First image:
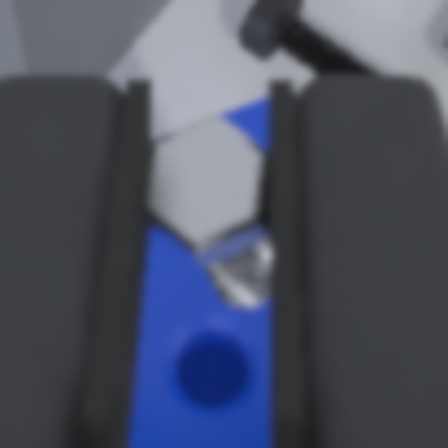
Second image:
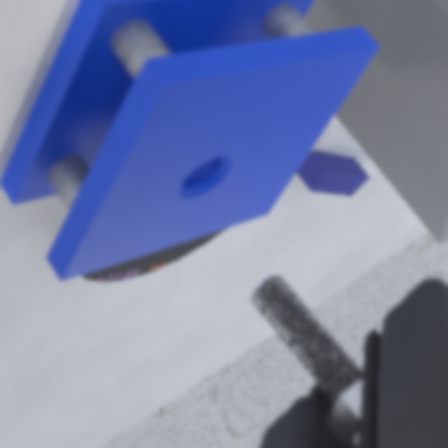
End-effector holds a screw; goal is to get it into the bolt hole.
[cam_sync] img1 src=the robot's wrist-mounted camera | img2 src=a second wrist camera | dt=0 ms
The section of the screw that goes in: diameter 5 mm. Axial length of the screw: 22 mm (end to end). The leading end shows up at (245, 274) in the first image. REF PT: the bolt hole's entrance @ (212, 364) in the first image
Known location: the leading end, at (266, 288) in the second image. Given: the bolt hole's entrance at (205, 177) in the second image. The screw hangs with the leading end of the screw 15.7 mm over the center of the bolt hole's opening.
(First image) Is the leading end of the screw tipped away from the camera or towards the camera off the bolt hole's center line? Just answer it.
Away
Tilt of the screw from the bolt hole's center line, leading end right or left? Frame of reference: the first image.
Right
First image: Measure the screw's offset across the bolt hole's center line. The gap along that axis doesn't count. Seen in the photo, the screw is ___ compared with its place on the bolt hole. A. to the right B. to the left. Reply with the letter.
A
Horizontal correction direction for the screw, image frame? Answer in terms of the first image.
left
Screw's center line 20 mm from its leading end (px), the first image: (207, 188)
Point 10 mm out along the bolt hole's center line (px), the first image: (209, 320)
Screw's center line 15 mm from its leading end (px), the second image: (341, 379)
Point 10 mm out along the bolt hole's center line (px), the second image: (249, 238)
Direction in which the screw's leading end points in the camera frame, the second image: [-0.64, -0.60, 0.48]
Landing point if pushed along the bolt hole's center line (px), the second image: (197, 192)
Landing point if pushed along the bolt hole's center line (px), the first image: (246, 347)
